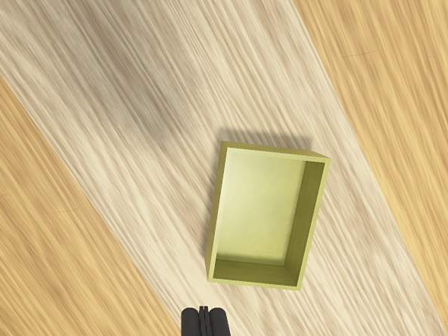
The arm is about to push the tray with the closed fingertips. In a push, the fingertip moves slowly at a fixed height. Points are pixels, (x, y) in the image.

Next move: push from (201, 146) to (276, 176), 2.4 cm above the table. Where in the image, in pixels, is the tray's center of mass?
(258, 213)

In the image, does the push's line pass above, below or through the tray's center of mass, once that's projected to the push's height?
Above it

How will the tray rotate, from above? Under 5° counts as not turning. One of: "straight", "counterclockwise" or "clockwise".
clockwise
